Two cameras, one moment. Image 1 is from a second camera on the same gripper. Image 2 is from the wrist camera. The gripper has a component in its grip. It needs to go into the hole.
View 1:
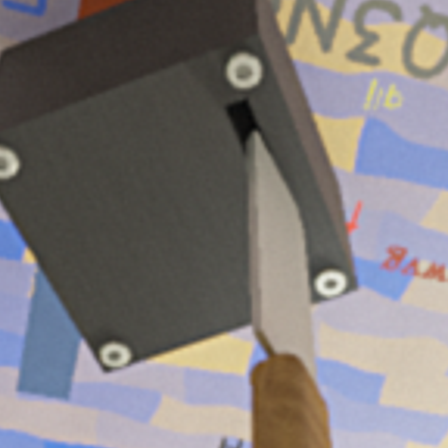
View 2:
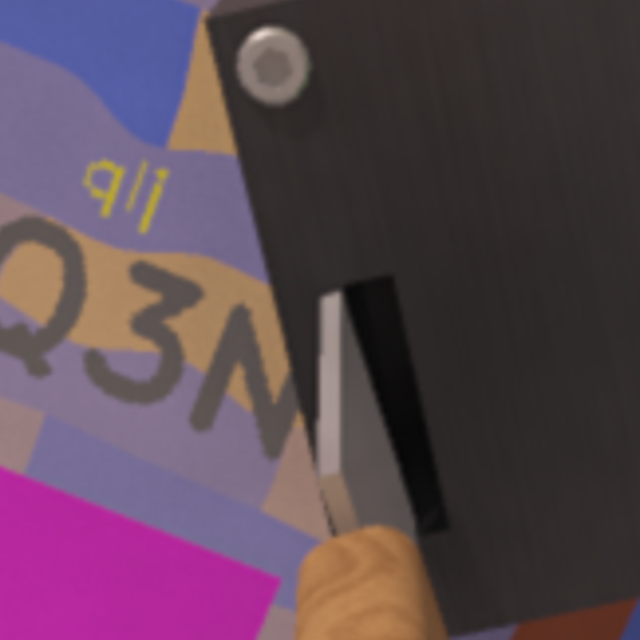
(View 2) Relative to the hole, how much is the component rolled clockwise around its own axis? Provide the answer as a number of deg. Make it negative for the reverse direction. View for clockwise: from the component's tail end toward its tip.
-5
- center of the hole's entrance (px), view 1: [259, 157]
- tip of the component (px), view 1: [274, 169]
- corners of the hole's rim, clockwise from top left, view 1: [223, 106], [247, 97], [292, 205], [270, 212]
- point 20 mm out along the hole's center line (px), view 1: [262, 205]
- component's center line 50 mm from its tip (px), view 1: [283, 307]
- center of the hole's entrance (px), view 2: [397, 410]
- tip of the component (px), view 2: [368, 391]
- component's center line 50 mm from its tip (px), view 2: [376, 539]
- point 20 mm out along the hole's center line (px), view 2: [399, 462]
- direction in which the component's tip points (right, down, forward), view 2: [-0.02, -0.42, 0.91]
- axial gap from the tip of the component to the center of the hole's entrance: 1.9 mm
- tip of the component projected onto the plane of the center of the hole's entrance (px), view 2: [368, 387]
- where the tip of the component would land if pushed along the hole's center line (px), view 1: [274, 165]
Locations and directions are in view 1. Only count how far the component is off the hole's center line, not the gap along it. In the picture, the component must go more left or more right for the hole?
More left
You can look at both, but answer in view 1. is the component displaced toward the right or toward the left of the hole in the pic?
toward the right
